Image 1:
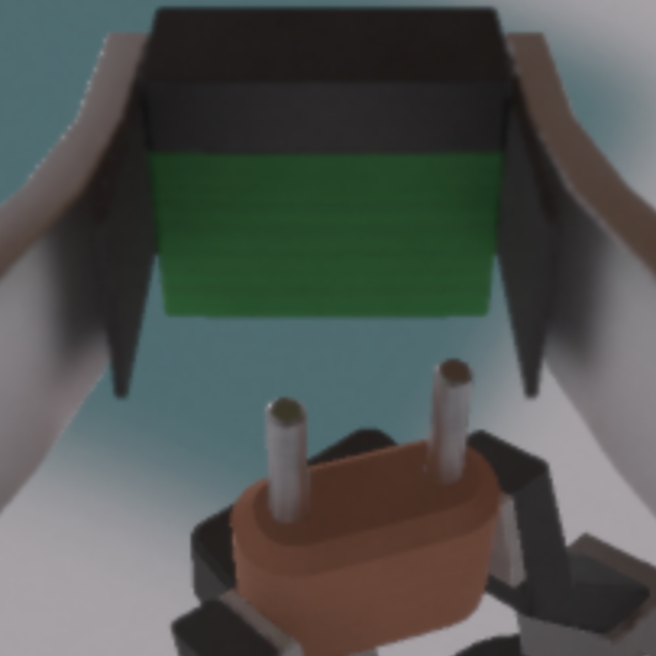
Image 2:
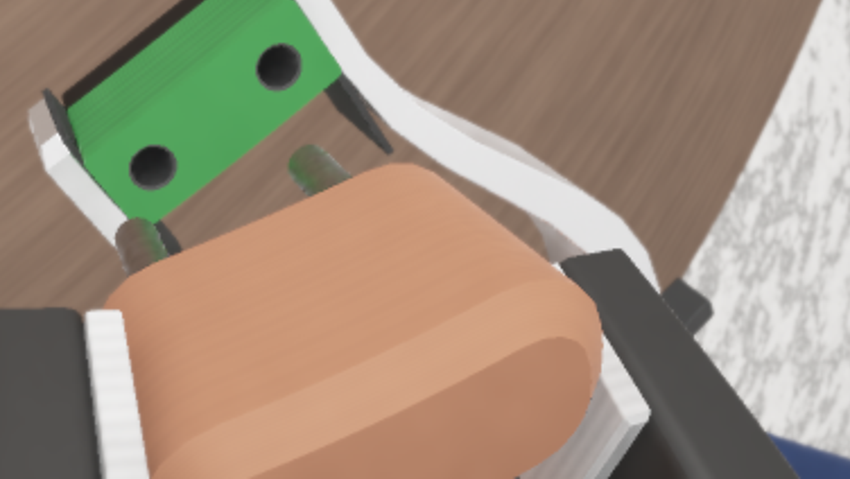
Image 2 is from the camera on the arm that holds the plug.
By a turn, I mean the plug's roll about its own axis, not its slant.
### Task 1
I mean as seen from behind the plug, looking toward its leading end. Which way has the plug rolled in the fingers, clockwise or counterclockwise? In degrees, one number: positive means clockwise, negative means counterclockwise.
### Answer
-22
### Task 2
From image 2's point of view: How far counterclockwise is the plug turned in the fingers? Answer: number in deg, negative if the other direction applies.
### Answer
22
